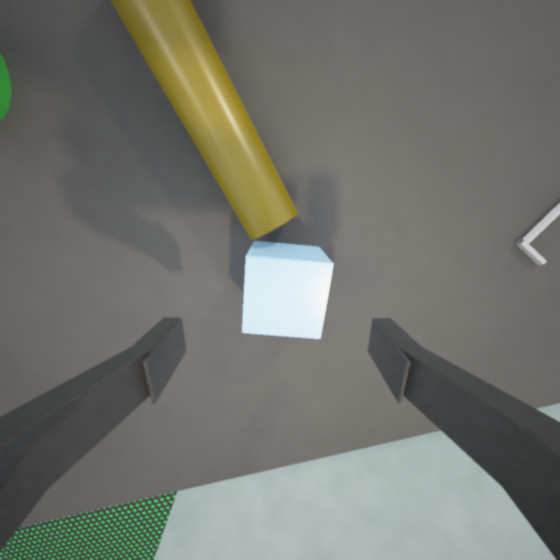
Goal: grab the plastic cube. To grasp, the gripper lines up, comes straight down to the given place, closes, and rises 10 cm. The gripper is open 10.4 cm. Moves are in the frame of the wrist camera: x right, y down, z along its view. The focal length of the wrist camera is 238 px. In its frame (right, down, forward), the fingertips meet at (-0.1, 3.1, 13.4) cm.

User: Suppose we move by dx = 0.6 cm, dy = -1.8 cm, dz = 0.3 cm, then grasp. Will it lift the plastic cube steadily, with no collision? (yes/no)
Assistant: no

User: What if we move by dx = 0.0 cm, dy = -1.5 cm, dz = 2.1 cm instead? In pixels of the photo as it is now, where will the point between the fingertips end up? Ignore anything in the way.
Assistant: (277, 303)

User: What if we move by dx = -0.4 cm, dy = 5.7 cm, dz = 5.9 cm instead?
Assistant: (272, 387)
